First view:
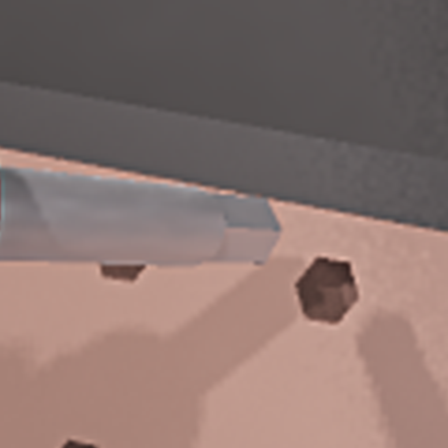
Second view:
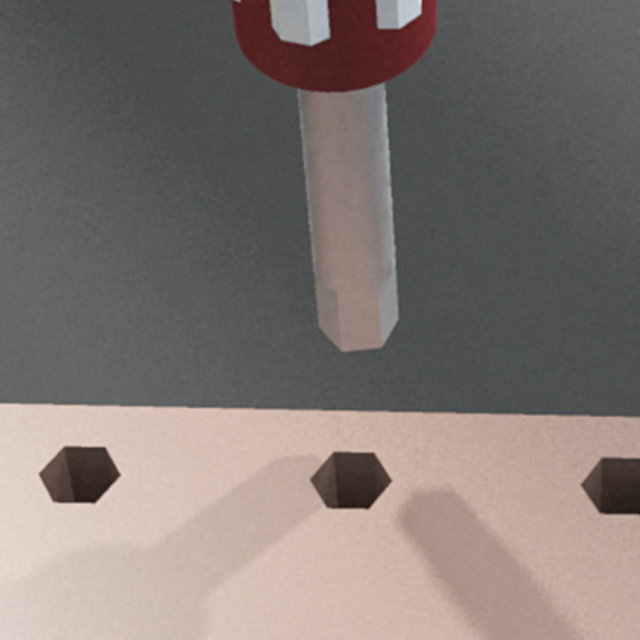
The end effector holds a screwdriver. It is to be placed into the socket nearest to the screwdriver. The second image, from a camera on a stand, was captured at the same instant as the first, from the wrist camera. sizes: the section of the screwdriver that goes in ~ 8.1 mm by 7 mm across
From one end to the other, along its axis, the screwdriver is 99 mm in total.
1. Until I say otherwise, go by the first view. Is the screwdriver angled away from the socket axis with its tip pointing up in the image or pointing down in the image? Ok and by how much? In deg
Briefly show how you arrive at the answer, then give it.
Tip at x=252, y=231
30 mm back along its center line: x=38, y=215
If it were straight, that would be at x=39, y=203
The difference has a component of 12.7 px down in the image
At about 11.43 px/mm, that's 12.7 / 11.43 = 1.1 mm
Its rear end leans asin(1.1 / 30) = 2° that way, so its tip points up in the image
Final answer: 2° up
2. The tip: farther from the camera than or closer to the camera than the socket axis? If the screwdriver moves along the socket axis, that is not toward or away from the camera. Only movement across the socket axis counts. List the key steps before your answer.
The first view: tip at x=252, y=231, socket at x=327, y=290
The second view: tip at x=359, y=325, socket at x=351, y=480
Let g be the gap along the axis, d the offset away from the first view's camera, and s the offset downward in the first view
s ≈ -5.7 mm
In the first view it looks 8.1 mm out along the axis: 0.54 g + 0.84 d + 0.02 s = 8.1
In the second view it looks 2.0 mm across the axis (right is positive): -1.0 d - 0.06 s = 2.0
Solving: g = 17.8 mm, d = -1.7 mm
Final answer: closer
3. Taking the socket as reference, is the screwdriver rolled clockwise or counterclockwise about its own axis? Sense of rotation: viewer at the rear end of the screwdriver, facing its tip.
counterclockwise
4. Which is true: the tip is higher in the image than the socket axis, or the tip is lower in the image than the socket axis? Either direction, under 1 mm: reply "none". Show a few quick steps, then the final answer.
Tip at x=252, y=231, socket at x=327, y=290
Gap along the axis ≈ 17.8 mm
Pushed straight in, it lands at x=346, y=243
Its miss has a component of 48.7 px up in the image
Scale that way ≈ 8.51 px/mm
Offset = 48.7 / 8.51 = 5.7 mm
Final answer: higher
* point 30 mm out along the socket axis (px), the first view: x=153, y=277
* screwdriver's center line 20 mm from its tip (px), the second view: x=349, y=195
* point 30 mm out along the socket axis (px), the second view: x=336, y=288
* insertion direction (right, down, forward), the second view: [-0.02, 0.71, 0.70]
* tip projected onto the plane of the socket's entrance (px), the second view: x=366, y=436
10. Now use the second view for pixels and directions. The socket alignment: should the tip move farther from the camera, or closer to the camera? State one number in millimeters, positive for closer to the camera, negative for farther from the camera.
5.6
